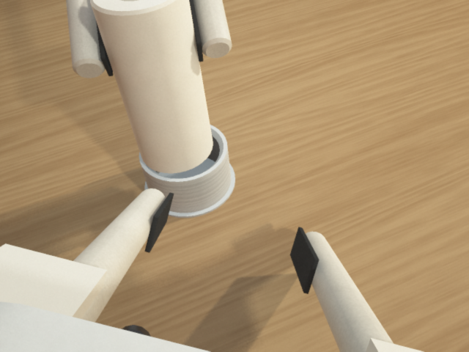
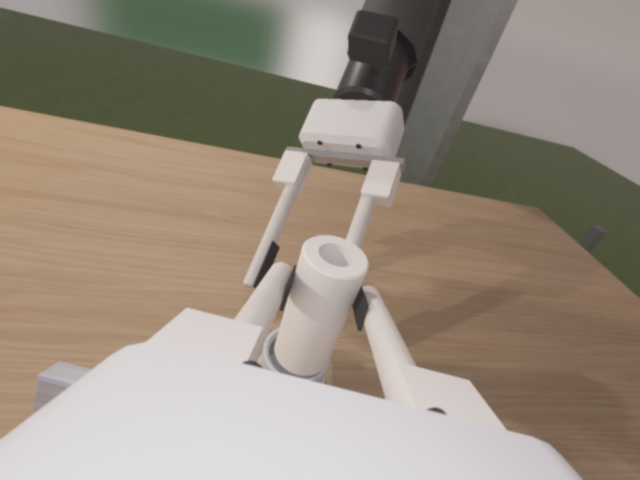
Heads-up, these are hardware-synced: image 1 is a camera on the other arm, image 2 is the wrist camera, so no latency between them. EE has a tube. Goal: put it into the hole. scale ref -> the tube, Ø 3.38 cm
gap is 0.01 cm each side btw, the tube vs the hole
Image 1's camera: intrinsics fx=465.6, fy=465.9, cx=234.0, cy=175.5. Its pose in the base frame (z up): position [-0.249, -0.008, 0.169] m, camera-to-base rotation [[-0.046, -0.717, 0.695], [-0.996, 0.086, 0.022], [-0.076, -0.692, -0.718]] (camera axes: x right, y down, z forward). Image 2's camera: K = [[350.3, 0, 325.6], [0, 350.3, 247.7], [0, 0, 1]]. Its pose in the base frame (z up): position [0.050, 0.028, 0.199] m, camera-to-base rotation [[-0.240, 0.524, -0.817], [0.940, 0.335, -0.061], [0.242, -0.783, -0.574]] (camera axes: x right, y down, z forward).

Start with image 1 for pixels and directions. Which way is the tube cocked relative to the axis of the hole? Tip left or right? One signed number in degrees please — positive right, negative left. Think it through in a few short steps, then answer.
Tip at (176, 146)
50 mm back along its center line: (153, 53)
If it were straight, that would be at (155, 51)
The difference has a component of 2.3 px left
At about 2.6 px/mm, that's 2.3 / 2.6 = 0.9 mm
Its tail end leans asin(0.9 / 50) = 1° that way, so its tip points right
Answer: 1
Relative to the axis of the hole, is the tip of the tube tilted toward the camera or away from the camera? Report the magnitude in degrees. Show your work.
If it were straight, the tube would be seen about 49° from end-on
It's seen about 48° from end-on
Its tail end leans 49 - 48 = 1° toward the camera, so its tip points away from the camera
Answer: away, 1°
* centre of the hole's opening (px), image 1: (183, 149)
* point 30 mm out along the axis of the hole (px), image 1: (172, 97)
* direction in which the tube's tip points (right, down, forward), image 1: [0.09, 0.68, 0.73]
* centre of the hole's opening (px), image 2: (297, 351)
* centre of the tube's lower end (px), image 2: (302, 350)
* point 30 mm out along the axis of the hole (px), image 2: (307, 318)
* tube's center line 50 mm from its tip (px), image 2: (323, 292)
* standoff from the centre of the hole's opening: 1.9 mm
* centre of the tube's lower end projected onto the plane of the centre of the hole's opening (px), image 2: (301, 352)
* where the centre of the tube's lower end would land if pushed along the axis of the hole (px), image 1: (177, 149)
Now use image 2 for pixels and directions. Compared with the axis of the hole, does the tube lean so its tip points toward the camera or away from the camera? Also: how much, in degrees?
toward, 1°
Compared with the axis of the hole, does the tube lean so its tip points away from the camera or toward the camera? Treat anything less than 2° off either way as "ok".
ok
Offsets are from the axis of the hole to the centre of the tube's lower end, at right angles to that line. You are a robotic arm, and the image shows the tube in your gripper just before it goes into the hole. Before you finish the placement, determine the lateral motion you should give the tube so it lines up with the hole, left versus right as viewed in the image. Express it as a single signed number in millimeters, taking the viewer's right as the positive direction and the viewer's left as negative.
-2.7 mm
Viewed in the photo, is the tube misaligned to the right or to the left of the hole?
Right
